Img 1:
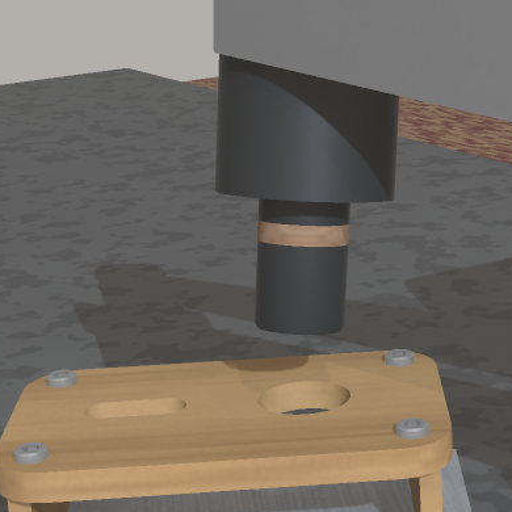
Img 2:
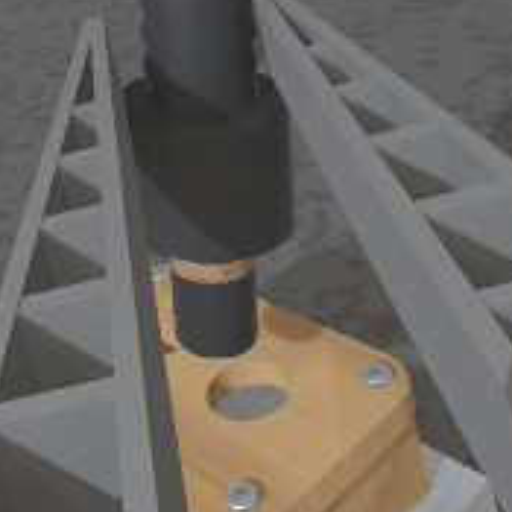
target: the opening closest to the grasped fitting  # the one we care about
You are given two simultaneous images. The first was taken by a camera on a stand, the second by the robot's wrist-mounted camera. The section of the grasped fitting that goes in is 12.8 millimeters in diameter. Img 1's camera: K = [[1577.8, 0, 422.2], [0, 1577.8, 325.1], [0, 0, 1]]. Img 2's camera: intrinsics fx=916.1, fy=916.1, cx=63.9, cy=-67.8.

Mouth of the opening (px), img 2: [248, 389]
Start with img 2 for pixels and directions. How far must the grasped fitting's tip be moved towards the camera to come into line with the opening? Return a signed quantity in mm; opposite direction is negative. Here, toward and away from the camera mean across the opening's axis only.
-2
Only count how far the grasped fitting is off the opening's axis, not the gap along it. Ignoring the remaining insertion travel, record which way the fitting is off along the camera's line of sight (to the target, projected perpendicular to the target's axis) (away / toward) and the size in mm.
Toward, 2 mm
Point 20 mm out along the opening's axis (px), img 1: [295, 265]
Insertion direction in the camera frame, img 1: [0.04, 0.95, 0.31]
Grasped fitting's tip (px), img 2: [216, 334]
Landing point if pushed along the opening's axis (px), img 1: [304, 404]
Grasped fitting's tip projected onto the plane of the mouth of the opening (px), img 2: [234, 400]
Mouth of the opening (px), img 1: [304, 397]
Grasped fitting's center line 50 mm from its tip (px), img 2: [197, 18]
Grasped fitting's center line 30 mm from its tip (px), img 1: [308, 114]
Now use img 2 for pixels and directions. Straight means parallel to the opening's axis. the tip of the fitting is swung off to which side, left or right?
left
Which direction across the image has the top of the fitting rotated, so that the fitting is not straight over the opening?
Right
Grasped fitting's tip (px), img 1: [299, 327]
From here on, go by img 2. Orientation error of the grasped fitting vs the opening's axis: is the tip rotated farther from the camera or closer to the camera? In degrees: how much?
Closer, 0.4°
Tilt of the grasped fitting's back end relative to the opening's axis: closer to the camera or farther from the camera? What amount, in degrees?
Farther, 0.4°
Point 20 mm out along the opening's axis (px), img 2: [217, 276]
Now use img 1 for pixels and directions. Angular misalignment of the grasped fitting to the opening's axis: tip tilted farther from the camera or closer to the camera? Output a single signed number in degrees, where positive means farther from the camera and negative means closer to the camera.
-9.0
